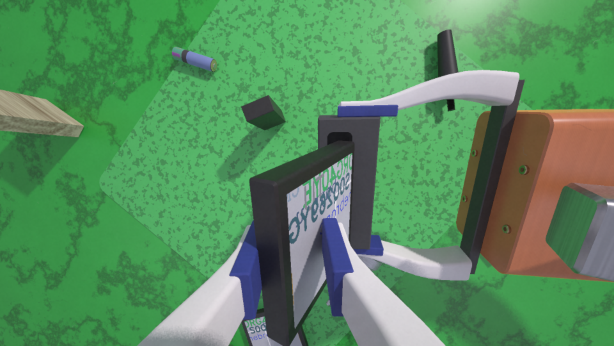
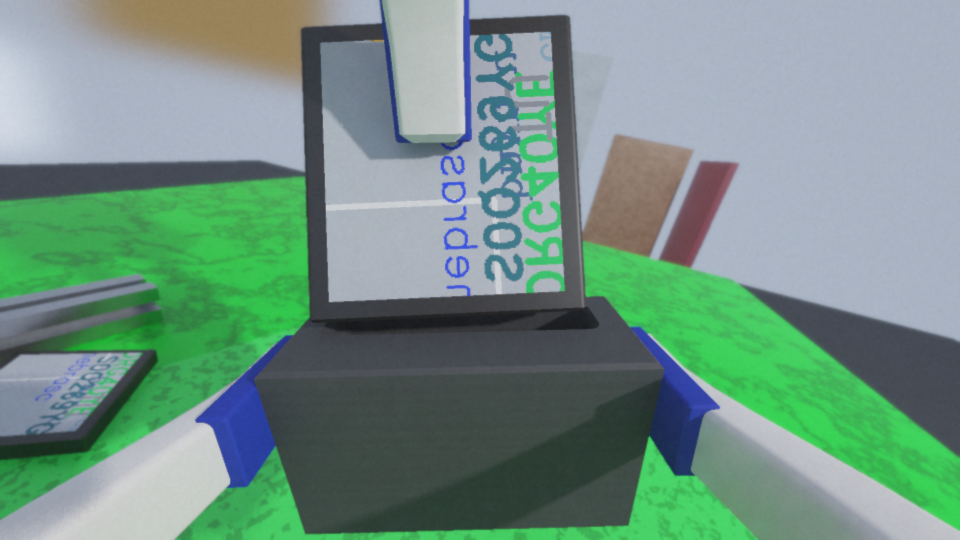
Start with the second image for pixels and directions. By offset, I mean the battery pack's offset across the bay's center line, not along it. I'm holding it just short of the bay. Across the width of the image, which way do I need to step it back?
To the right.
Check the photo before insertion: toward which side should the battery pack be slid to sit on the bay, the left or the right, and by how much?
The right, 3 mm
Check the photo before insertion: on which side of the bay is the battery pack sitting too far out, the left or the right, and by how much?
The left, 3 mm
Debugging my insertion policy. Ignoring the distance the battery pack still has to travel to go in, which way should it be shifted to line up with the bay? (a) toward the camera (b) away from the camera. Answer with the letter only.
b
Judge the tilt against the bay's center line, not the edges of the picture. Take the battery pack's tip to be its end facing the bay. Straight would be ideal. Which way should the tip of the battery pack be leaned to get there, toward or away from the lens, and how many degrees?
Away from the lens, 24°
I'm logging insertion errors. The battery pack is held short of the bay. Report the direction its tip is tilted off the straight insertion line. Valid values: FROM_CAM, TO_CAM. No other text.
TO_CAM
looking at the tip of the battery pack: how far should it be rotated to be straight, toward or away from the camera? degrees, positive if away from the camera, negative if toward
+24°
